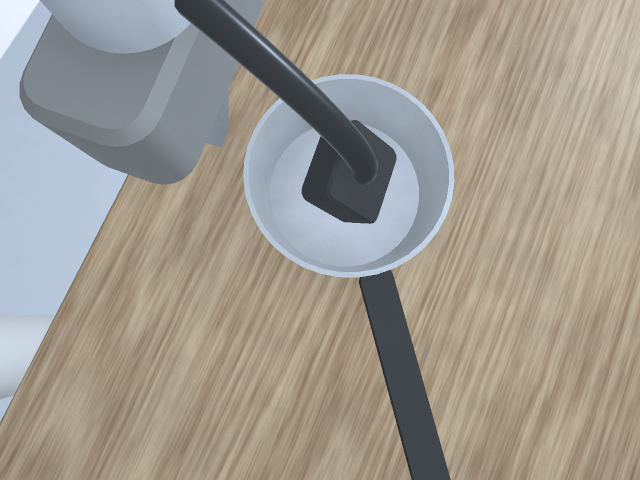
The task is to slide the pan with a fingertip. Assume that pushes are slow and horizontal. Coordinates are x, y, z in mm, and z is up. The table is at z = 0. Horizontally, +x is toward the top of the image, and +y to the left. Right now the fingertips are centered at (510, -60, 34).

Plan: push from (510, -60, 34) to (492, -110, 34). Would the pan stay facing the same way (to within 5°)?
Yes.
